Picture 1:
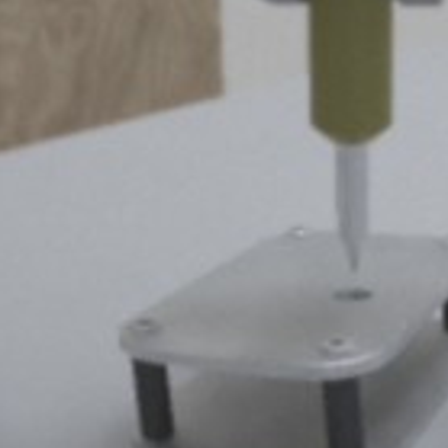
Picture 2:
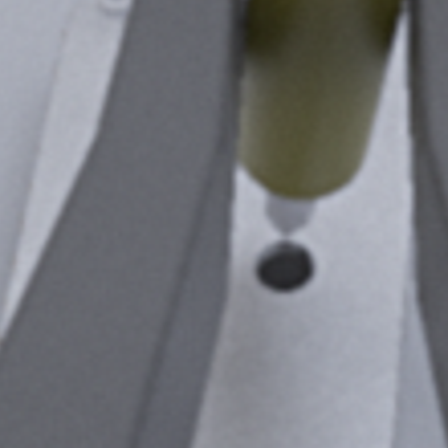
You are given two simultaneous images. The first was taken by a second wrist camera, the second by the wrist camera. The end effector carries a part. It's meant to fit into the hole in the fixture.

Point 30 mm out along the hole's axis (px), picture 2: (279, 86)
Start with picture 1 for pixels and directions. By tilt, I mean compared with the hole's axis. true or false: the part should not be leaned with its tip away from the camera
true
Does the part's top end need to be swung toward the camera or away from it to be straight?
The top end needs to be swung away from the camera.
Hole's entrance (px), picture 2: (284, 266)
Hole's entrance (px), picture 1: (352, 295)
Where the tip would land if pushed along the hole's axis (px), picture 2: (285, 252)
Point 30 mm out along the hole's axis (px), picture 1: (343, 94)
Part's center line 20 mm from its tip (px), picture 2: (298, 154)
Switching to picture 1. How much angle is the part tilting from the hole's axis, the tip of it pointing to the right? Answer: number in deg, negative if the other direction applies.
-1
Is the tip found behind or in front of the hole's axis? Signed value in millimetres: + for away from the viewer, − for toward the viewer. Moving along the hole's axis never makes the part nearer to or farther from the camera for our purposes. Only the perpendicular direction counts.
1.6
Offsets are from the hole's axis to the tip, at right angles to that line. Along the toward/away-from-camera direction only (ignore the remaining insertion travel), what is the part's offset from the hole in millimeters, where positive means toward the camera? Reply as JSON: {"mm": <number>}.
{"mm": -1.6}
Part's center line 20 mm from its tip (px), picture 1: (351, 146)
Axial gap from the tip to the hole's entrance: 3.3 mm
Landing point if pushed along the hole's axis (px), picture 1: (355, 292)
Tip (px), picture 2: (284, 234)
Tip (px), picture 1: (354, 270)
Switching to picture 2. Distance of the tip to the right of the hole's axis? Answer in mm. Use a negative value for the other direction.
0.1
